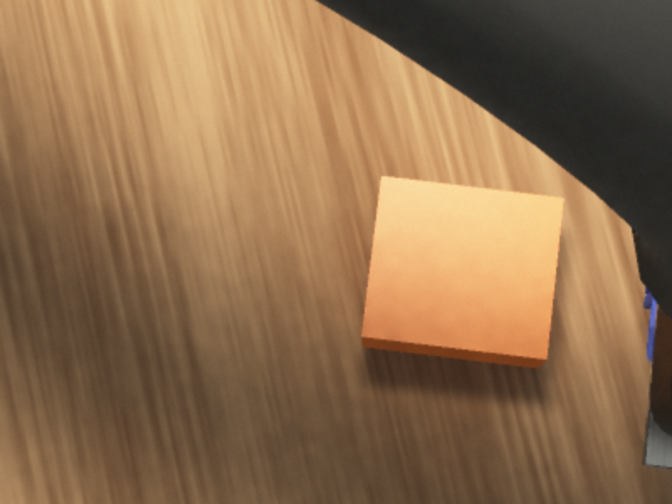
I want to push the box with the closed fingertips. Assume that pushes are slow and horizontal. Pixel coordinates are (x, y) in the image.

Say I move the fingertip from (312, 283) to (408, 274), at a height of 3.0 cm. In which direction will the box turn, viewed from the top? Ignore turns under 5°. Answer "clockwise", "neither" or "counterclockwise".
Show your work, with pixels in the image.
In the image, it goes mostly right.
The center of mass is at (461, 273). Projected to the push's height, it's at (462, 268).
The push's line passes through the center of mass.
Pushing right, through the center of mass, slides it with almost no turn.
Answer: neither
